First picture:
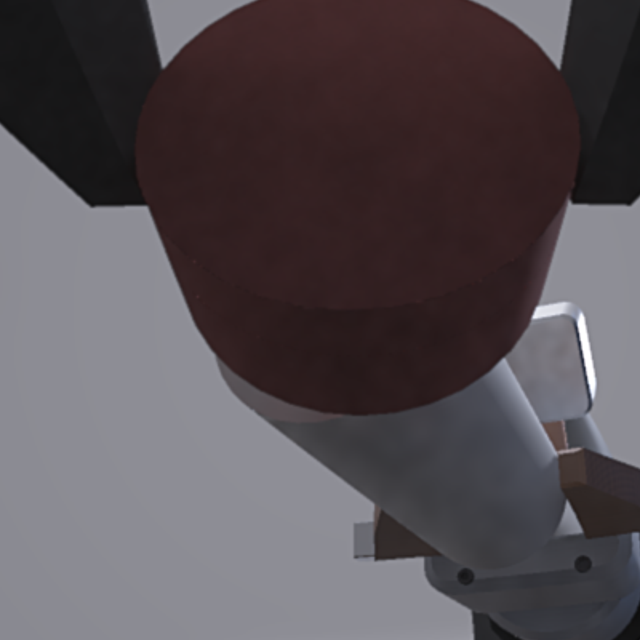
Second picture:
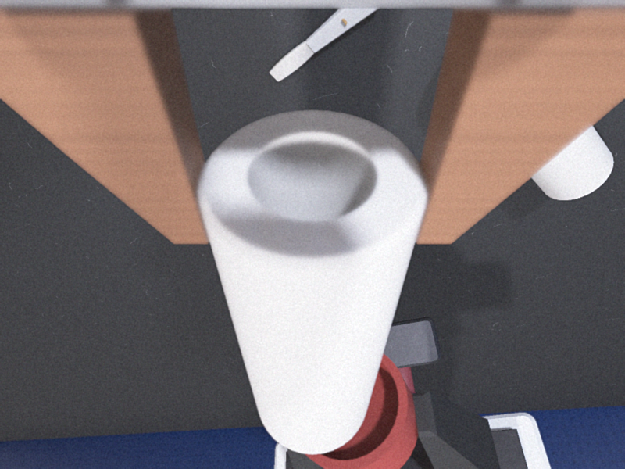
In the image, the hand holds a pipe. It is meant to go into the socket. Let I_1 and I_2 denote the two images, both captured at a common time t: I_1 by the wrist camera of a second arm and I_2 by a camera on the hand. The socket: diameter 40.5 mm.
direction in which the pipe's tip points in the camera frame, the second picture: [0.00, 0.64, 0.77]
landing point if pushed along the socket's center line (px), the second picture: (329, 410)
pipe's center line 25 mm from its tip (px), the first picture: (384, 371)
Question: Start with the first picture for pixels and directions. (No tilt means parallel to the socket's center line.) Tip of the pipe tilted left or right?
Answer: Left
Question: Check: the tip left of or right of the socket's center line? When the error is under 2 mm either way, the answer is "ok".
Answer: left
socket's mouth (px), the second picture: (345, 401)
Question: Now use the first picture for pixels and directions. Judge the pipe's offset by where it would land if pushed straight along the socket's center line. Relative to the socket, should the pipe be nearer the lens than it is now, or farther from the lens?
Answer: Nearer
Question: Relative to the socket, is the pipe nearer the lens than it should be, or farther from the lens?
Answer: Farther
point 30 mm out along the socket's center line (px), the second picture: (318, 371)
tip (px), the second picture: (312, 393)
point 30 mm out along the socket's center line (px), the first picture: (368, 352)
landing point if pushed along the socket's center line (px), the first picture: (314, 227)
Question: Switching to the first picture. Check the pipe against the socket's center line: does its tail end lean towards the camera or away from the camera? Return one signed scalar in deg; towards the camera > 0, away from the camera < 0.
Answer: 2
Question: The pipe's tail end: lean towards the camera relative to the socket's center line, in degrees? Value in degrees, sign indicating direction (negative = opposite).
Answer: 2
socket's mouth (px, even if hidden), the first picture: (362, 244)
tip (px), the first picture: (324, 301)
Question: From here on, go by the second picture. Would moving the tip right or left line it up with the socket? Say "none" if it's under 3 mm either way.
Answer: right
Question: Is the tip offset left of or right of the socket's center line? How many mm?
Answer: 6.3 mm left
